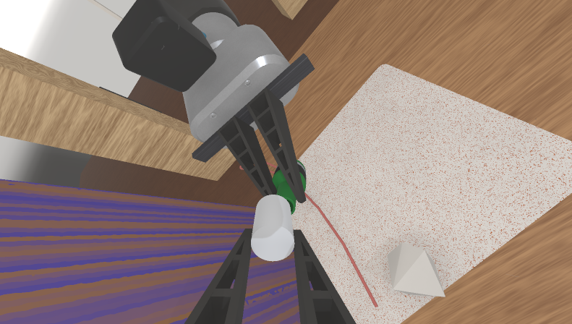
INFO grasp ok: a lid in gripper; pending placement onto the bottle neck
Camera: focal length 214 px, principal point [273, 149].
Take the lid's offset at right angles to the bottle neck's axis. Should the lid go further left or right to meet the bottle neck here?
right

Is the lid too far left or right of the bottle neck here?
left

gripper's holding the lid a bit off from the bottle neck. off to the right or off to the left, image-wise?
to the left

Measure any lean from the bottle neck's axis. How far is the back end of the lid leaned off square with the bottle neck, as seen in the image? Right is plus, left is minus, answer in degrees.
7.9°

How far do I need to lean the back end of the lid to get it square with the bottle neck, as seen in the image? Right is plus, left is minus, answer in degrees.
-7.9°

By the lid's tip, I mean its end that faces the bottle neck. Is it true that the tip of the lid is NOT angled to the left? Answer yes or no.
no
